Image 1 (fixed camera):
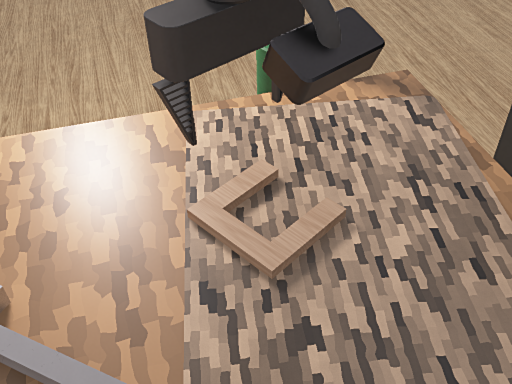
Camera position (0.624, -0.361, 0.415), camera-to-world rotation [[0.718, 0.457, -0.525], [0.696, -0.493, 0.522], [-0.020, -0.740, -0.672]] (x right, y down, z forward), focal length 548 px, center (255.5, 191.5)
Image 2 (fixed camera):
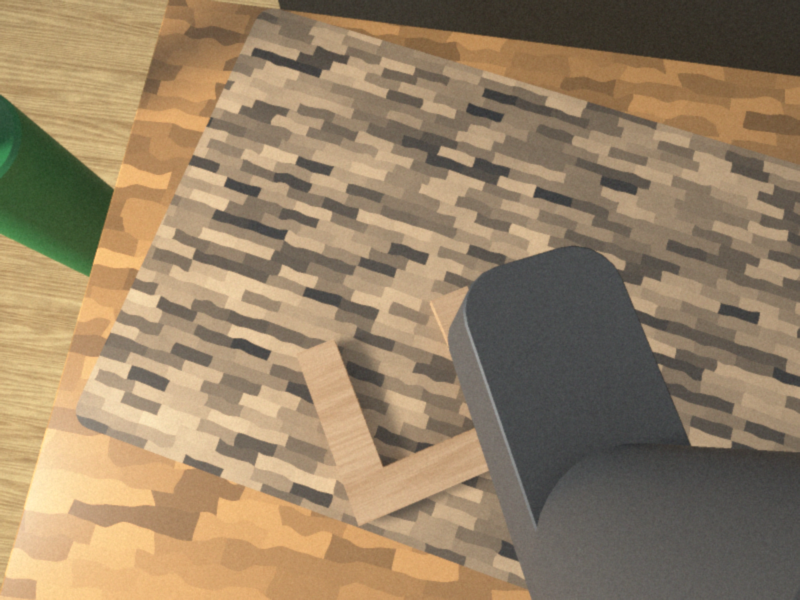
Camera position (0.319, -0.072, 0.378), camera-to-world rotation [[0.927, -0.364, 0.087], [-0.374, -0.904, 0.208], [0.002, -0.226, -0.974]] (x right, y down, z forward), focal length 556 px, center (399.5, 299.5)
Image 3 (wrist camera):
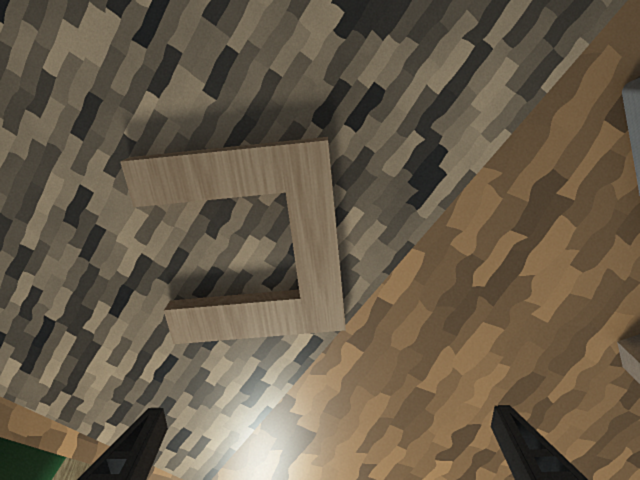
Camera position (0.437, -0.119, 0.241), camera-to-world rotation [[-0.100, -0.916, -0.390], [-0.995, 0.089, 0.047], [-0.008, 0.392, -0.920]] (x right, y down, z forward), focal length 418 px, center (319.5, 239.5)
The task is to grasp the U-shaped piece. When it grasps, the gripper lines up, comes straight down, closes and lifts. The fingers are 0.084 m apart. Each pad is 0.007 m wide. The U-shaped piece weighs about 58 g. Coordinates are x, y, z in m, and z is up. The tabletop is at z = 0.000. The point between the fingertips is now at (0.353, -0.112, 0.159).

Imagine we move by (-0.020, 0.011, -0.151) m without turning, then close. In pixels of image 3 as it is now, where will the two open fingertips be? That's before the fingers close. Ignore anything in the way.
(241, 250) and (379, 248)

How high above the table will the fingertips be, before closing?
0.009 m

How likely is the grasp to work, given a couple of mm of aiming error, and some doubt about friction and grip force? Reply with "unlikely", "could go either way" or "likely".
likely

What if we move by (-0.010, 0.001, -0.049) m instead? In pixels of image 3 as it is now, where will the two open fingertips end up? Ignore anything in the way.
(213, 336) and (438, 333)

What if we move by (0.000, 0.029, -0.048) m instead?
(135, 321) and (364, 318)
